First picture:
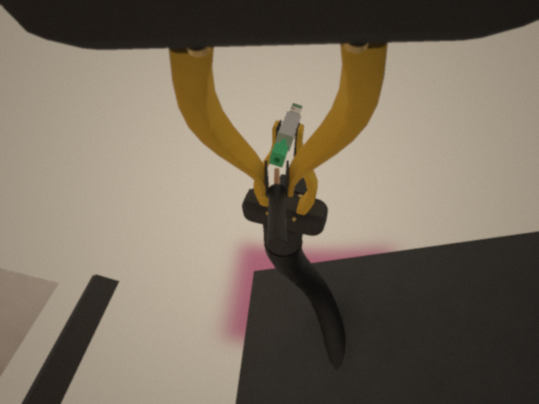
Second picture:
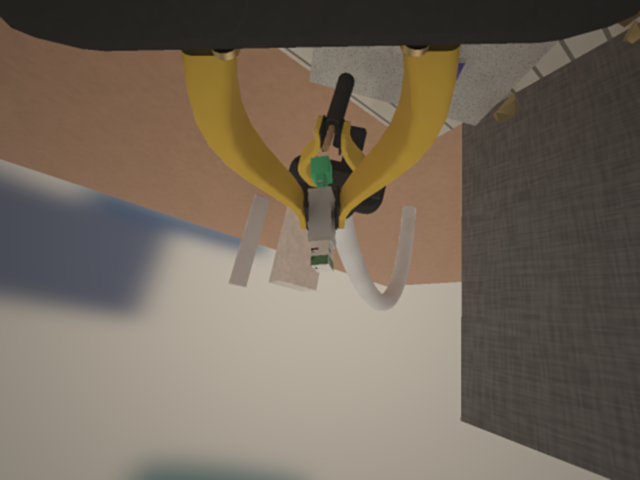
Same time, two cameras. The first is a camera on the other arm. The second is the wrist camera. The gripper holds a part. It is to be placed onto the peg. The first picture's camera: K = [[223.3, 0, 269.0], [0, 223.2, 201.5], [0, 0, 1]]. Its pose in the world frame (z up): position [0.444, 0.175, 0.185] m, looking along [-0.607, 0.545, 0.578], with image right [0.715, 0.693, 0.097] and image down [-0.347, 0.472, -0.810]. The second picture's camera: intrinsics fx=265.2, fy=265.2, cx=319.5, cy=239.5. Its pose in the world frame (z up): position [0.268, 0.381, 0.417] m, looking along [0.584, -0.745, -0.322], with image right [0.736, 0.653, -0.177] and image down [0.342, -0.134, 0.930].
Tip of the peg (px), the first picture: (276, 169)
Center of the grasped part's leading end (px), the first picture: (276, 160)
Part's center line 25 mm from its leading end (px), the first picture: (284, 140)
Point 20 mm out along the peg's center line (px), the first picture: (276, 151)
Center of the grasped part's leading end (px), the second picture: (321, 162)
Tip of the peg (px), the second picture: (325, 149)
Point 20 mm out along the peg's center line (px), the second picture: (317, 175)
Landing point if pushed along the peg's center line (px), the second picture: (325, 149)
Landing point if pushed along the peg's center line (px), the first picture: (276, 169)
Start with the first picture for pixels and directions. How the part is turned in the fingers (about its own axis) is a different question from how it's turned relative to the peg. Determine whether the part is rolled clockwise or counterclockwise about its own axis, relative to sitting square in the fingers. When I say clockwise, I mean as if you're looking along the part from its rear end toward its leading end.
Counterclockwise
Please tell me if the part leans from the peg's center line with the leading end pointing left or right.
Left
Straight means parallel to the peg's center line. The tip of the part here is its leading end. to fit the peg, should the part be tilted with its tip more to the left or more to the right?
right
